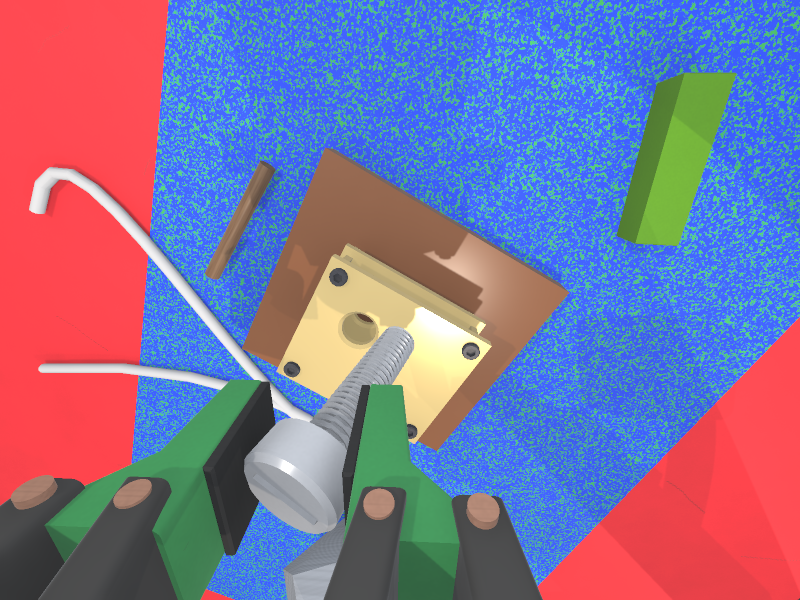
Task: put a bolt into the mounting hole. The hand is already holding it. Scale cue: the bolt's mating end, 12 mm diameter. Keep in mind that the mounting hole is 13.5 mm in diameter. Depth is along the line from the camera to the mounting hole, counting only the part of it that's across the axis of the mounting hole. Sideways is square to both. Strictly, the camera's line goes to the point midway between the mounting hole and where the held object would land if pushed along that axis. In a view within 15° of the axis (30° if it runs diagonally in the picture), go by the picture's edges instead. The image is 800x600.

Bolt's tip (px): (399, 340)
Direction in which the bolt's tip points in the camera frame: [0.39, -0.45, 0.80]

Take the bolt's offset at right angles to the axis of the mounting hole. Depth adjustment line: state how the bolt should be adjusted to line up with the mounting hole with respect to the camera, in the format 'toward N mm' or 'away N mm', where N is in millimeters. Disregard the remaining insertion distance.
away 10 mm

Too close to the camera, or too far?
Too close.
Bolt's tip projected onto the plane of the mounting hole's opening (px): (403, 323)

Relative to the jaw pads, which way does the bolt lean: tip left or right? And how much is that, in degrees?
21.3° right
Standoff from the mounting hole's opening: 13 mm
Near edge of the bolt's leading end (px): (403, 327)
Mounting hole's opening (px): (358, 330)

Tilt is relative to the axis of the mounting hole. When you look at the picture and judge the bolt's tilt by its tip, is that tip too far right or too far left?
The tip is too far right.

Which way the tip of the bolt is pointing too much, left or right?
It points too much to the right.
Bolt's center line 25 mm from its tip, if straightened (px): (387, 384)

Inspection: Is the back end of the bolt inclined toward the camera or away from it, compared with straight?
The back end is inclined 12.8° away from the camera.

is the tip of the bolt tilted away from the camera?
no

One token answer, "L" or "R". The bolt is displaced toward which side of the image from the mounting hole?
R

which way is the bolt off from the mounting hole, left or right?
right
